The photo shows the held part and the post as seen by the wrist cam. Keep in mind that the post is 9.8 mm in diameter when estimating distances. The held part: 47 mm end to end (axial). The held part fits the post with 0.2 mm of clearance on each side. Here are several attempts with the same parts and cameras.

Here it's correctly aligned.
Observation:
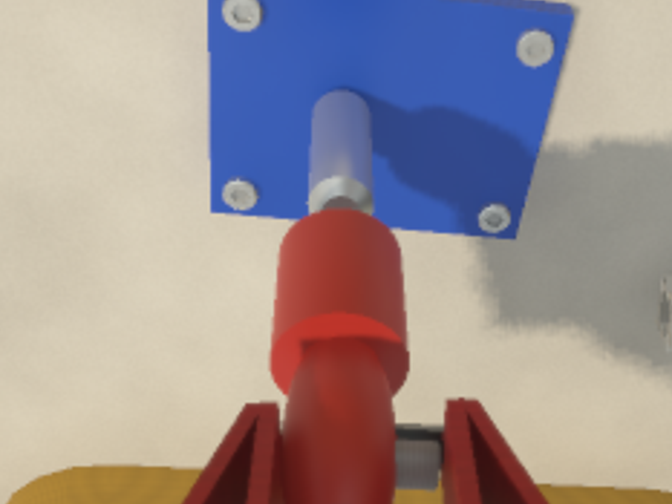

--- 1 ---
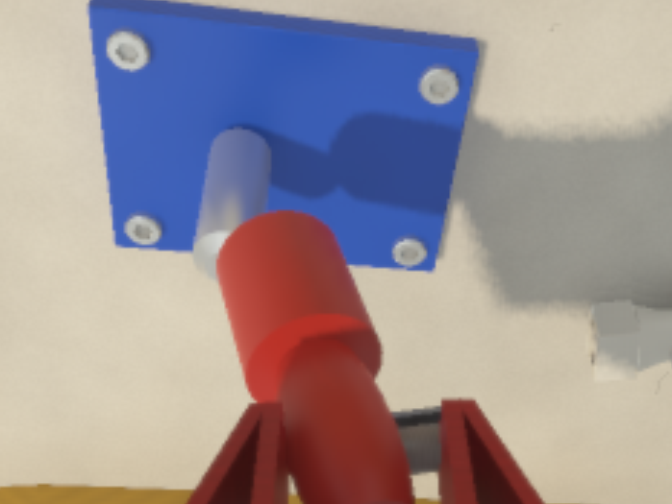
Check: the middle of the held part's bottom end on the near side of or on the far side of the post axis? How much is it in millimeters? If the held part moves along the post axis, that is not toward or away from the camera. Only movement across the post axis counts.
near side, 5 mm
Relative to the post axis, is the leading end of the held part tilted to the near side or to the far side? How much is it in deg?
far side, 5°
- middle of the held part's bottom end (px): (278, 262)
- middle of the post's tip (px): (226, 267)

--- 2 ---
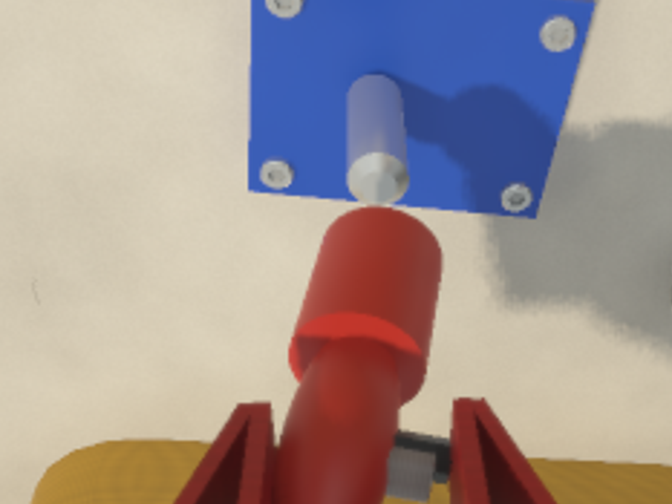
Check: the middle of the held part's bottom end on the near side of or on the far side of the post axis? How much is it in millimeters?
near side, 3 mm
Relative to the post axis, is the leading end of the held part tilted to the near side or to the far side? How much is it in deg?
near side, 1°
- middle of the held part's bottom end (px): (382, 256)
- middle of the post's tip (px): (378, 187)

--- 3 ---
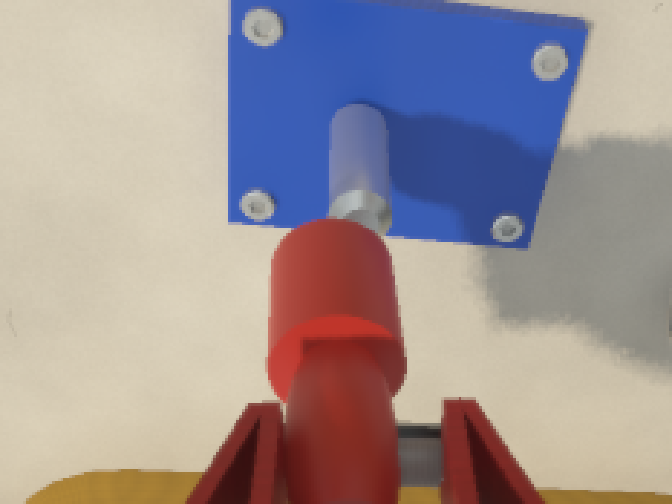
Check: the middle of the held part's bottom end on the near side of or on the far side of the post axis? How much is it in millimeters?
near side, 1 mm
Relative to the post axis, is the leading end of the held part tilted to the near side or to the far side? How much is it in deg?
far side, 3°
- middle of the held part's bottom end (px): (332, 269)
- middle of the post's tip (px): (360, 225)

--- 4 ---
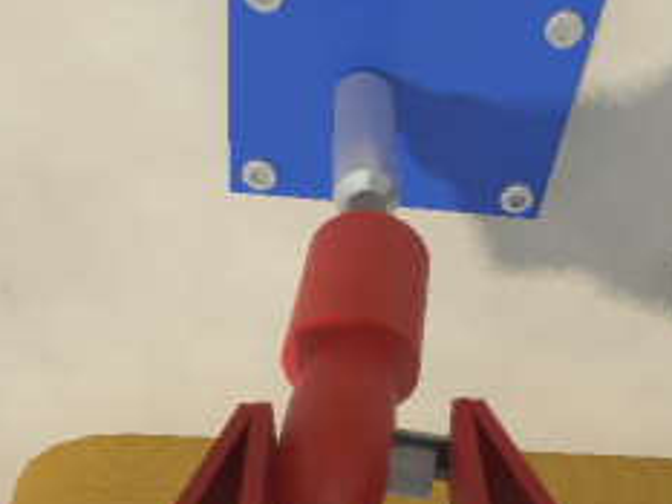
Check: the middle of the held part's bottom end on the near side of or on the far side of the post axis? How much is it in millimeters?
far side, 1 mm
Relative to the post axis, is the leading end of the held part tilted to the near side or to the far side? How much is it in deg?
far side, 5°
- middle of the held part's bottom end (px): (369, 260)
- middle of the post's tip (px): (366, 206)

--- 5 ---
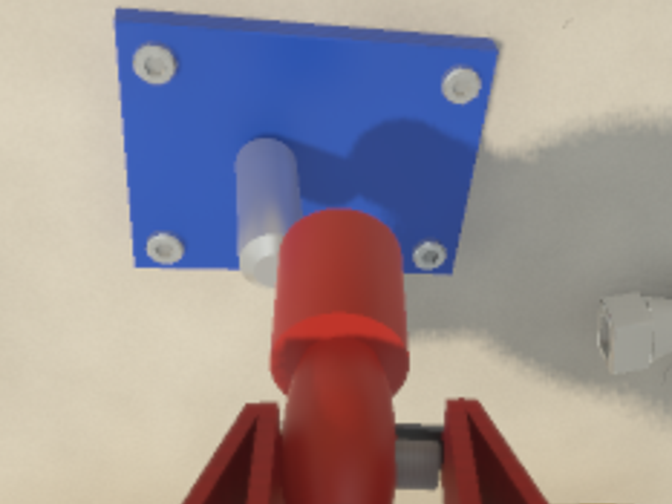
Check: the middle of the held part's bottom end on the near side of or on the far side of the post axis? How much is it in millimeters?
near side, 3 mm
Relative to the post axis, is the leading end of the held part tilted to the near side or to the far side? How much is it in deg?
0°
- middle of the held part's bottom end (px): (340, 258)
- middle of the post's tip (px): (274, 271)

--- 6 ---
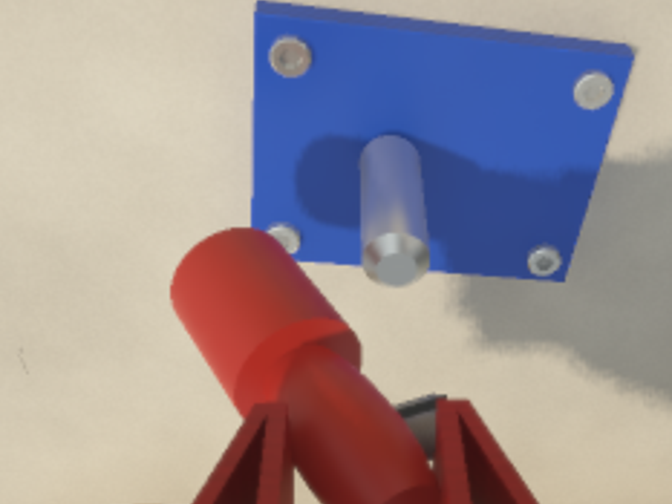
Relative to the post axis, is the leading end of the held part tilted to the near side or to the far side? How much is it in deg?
far side, 4°
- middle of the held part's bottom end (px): (231, 281)
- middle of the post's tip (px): (396, 269)

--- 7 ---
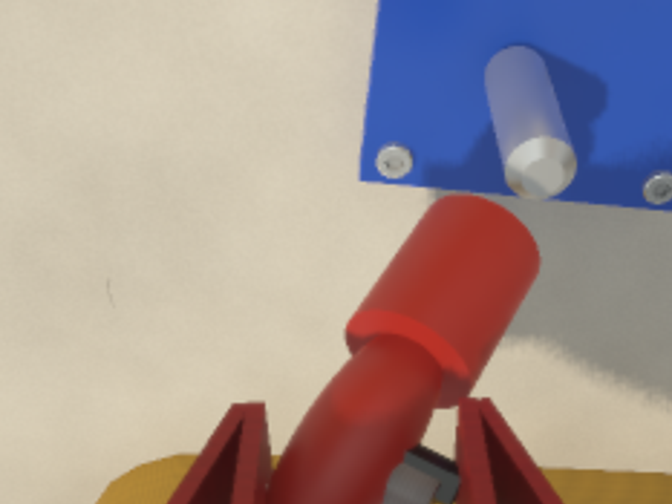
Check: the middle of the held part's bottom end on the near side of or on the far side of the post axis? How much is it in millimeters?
far side, 3 mm
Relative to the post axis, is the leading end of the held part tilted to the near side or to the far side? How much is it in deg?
near side, 1°
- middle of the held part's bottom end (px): (481, 244)
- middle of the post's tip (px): (542, 177)
